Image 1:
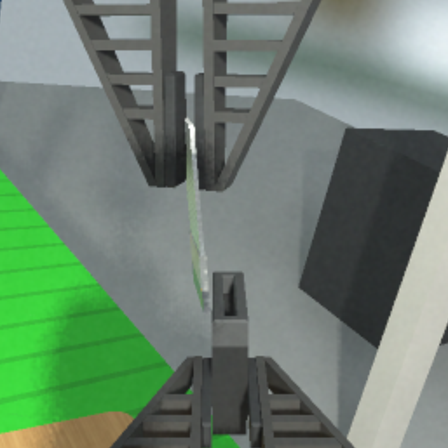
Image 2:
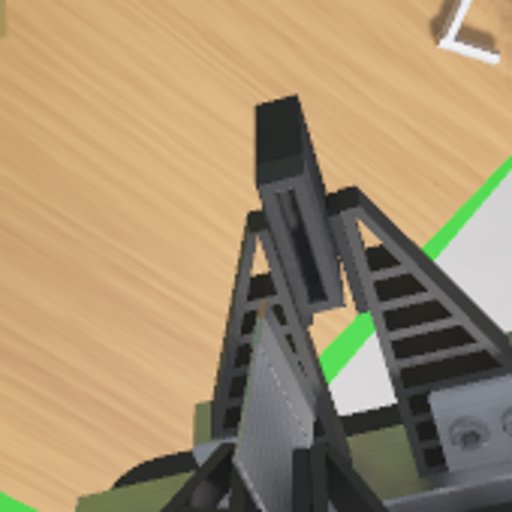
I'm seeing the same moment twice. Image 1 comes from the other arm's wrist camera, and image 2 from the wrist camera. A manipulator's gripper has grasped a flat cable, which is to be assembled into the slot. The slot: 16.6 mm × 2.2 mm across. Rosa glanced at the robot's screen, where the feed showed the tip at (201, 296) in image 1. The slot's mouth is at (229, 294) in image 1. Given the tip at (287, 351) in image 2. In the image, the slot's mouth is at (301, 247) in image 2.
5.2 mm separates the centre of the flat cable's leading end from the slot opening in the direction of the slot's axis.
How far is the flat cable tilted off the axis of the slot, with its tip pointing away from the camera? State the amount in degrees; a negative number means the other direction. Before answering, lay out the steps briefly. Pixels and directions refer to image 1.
Tip at (201, 296)
30 mm back along its center line: (187, 125)
If it were straight, that would be at (200, 127)
The difference has a component of 3.2 px farther from the camera
At about 1.33 px/mm, that's 3.2 / 1.33 = 2.4 mm
Its tail end leans asin(2.4 / 30) = 5° that way, so its tip points closer to the camera
So: -5
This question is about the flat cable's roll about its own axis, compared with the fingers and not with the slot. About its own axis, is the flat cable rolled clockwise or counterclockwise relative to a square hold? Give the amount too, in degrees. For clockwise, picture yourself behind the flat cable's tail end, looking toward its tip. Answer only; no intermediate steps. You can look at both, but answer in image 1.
Counterclockwise, 26°
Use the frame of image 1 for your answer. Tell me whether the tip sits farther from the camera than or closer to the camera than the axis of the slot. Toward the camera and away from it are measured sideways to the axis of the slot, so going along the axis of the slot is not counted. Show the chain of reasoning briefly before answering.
Image 1: tip at (201, 296), slot at (229, 294)
Image 2: tip at (287, 351), slot at (301, 247)
Let g be the gap along the axis, d the offset away from image 1's camera, and s the offset to the right in image 1
s ≈ -5.0 mm
In image 1 it looks -0.5 mm out along the axis: 0.89 g + 0.45 d + 0.01 s = -0.5
In image 2 it looks 13.0 mm out along the axis: 0.52 g - 0.84 d - 0.17 s = 13.0
Solving: g = 5.2 mm, d = -11.3 mm
So: Closer
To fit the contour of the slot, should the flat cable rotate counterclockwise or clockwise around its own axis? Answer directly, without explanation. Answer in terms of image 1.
Clockwise
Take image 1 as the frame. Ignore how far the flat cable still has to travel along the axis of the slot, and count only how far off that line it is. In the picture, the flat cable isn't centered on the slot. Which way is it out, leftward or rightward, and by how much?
Leftward, 5.0 mm
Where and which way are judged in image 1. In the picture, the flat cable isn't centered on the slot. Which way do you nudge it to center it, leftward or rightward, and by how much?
Rightward, 5.0 mm
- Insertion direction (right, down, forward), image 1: [0.00, 0.96, 0.27]
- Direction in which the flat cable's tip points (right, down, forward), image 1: [0.08, 0.98, 0.19]
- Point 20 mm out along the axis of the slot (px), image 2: (308, 342)
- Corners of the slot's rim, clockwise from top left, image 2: (275, 194), (292, 190), (326, 298), (309, 302)
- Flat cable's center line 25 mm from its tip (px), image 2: (272, 480)
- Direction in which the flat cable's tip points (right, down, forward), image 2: [0.11, -0.36, 0.93]
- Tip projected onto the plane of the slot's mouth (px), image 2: (286, 327)
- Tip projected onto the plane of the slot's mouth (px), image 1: (201, 323)
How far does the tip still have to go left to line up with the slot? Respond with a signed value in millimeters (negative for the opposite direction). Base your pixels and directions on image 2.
-2.5
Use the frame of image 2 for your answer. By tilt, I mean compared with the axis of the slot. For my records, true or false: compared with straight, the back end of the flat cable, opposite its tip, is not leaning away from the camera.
True
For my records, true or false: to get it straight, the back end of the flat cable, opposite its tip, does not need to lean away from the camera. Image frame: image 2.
False
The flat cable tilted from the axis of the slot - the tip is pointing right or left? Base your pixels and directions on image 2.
Right
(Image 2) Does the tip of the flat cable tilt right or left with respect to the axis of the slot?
Right
